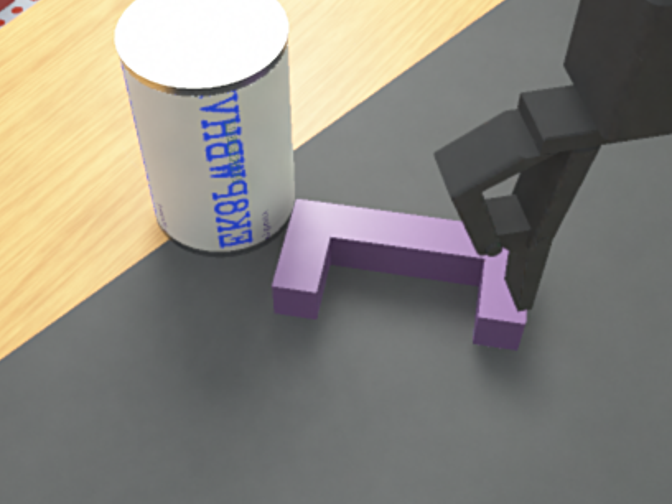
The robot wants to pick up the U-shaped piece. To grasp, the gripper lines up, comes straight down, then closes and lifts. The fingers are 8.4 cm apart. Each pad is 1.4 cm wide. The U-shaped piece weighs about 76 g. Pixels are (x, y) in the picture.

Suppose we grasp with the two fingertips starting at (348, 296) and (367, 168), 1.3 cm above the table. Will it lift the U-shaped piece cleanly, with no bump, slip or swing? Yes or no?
Yes
